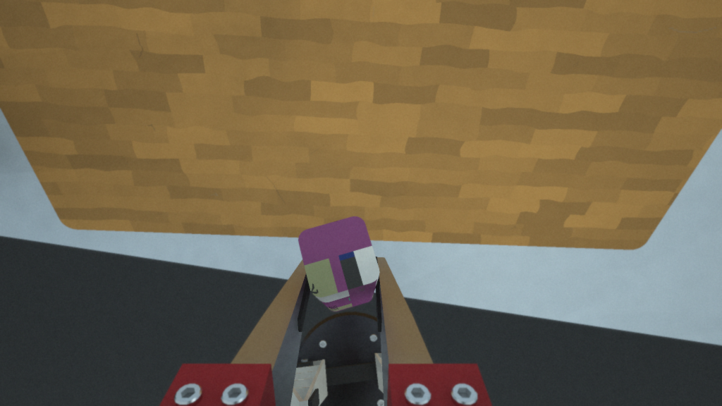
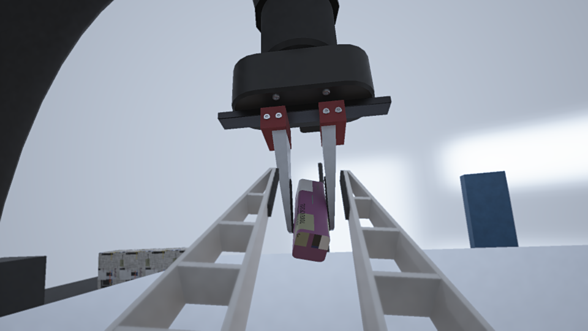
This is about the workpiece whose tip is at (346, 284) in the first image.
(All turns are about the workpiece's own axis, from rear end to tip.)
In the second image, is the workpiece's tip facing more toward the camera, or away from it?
toward
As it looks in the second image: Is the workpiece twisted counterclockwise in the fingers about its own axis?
no
